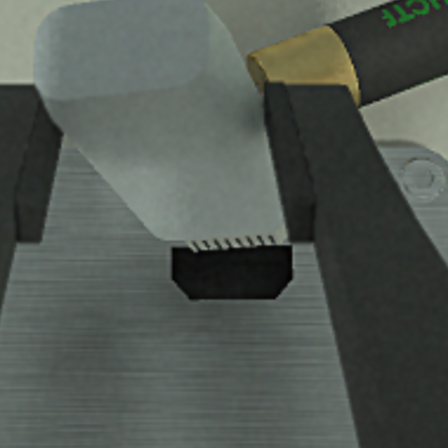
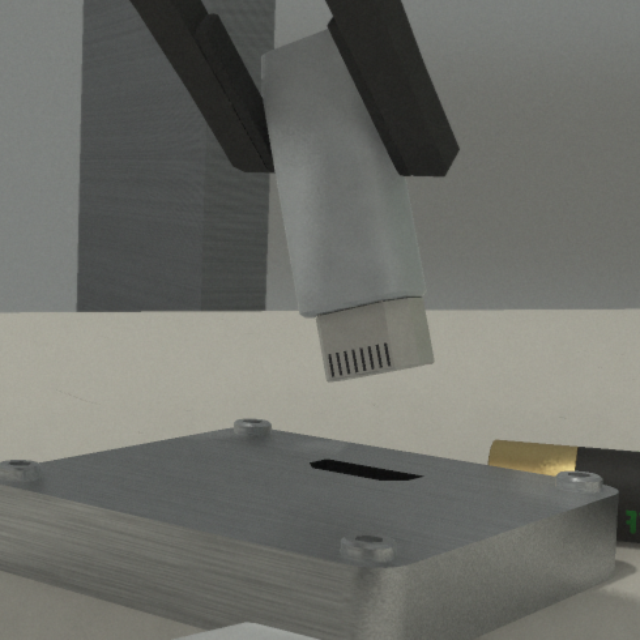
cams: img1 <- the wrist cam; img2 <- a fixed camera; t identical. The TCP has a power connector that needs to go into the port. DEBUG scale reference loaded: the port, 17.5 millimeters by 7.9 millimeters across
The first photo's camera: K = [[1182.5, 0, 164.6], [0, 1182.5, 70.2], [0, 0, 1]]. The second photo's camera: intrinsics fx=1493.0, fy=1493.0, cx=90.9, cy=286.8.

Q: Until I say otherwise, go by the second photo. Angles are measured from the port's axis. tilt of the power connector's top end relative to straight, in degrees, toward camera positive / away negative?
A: -10°
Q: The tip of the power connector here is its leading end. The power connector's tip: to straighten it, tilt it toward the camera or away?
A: Away, by 10°.
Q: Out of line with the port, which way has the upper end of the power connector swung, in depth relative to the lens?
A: Away from the lens
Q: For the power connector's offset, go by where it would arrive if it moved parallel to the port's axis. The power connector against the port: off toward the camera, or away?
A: away
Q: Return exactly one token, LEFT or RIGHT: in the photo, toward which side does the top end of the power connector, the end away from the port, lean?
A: LEFT
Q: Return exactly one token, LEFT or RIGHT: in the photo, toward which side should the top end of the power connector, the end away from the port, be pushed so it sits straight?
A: RIGHT
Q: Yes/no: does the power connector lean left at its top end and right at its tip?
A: yes
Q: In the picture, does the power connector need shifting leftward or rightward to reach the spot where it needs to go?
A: It needs shifting leftward.
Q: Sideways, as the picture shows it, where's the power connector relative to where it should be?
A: Too far right
